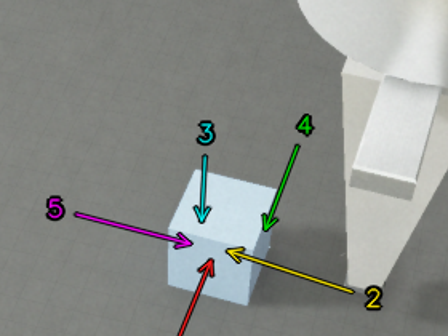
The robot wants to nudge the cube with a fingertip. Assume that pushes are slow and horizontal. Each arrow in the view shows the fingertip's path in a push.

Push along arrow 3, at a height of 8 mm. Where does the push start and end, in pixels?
From (205, 156) to (201, 220)

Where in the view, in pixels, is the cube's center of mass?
(221, 237)

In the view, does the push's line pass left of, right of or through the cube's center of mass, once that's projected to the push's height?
Left of it

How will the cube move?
It slides, and turns counterclockwise by about 15° (seen from above).
